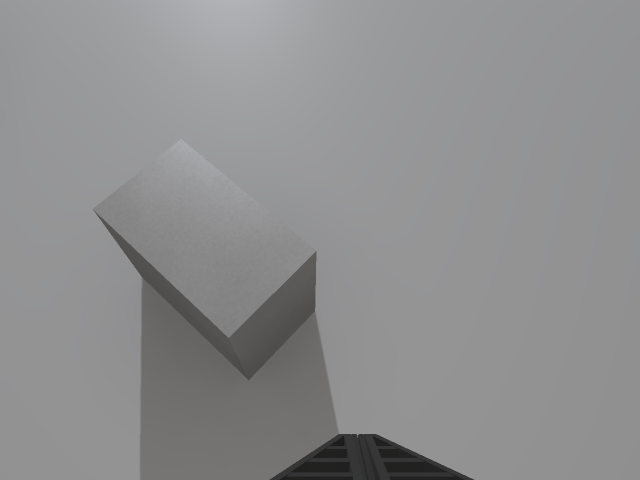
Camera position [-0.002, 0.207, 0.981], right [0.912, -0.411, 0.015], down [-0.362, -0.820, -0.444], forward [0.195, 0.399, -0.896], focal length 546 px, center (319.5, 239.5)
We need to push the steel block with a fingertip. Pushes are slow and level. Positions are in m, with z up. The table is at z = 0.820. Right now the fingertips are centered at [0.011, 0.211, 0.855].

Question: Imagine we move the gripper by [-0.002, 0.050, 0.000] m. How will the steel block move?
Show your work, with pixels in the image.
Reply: The push goes from [357, 459] to [263, 267].
In the image, it goes mostly up.
The center of mass is at [216, 265]. Projected to the push's height, it's at [209, 245].
The push's line passes right of the center of mass.
Pushing up, right of the center of mass, turns it counterclockwise.
Answer: It slides, and turns counterclockwise by about 10° (seen from above).
